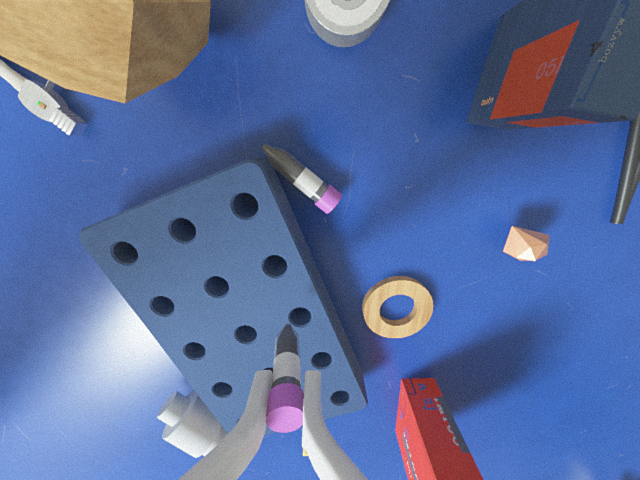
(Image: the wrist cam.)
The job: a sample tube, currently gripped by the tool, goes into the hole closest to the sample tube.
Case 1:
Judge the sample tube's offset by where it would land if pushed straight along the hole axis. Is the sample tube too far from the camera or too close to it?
Too close to the camera, by 6.0 mm.
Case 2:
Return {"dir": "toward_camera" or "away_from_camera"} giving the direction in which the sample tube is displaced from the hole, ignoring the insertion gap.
{"dir": "toward_camera"}
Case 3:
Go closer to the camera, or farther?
Farther.
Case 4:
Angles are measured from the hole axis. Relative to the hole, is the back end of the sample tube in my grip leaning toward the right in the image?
Yes
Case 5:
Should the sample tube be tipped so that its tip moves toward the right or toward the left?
Its tip should move toward the right.
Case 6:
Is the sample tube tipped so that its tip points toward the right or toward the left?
Its tip points toward the left.
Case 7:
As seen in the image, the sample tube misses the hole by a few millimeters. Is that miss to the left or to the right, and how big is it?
To the left, 6.6 mm
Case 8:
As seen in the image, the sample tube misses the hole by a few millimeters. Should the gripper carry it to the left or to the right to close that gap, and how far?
To the right, 6.6 mm
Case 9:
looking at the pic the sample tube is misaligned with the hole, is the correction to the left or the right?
to the right
